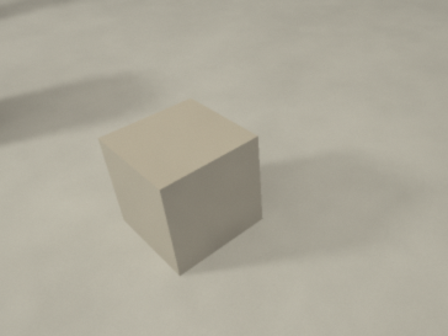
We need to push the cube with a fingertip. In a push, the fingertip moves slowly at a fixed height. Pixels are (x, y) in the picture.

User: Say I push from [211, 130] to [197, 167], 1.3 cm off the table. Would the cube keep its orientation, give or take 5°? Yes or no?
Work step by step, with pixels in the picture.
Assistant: In the picture, it goes mostly down.
The center of mass is at [185, 181]. Projected to the push's height, it's at [188, 197].
The push's line passes through the center of mass.
Pushing down, through the center of mass, slides it with almost no turn.
Answer: Yes
